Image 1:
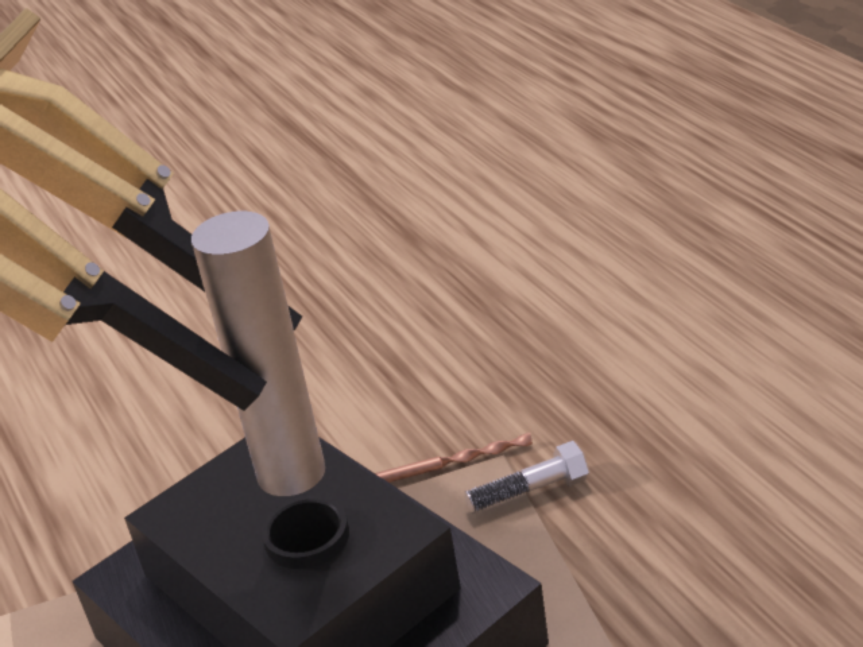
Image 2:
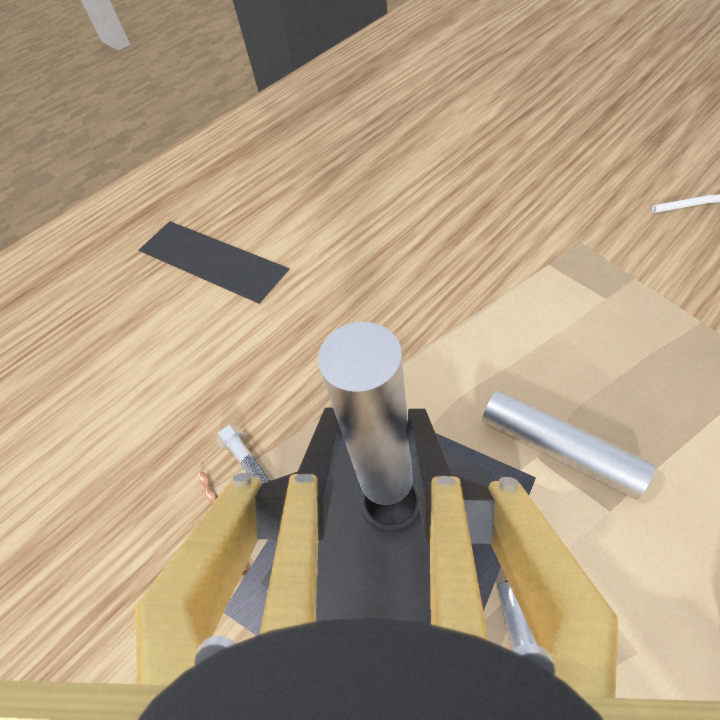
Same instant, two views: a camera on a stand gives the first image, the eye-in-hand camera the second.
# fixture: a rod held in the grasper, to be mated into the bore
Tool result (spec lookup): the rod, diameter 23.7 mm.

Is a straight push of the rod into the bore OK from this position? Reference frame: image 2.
Yes. It's lined up and straight, so guide it straight in.
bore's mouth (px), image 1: [304, 525]
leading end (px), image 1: [291, 472]
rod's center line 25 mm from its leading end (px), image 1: [276, 416]
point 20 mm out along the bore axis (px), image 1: [293, 484]
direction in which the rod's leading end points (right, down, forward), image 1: [0.13, 0.80, 0.58]
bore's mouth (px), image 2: [390, 497]
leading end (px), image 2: [386, 478]
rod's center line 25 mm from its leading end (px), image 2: [381, 456]
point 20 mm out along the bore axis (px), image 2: [387, 483]
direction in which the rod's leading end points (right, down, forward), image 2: [0.12, 0.55, 0.82]
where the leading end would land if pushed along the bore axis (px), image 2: [389, 497]
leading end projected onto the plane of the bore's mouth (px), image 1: [305, 525]
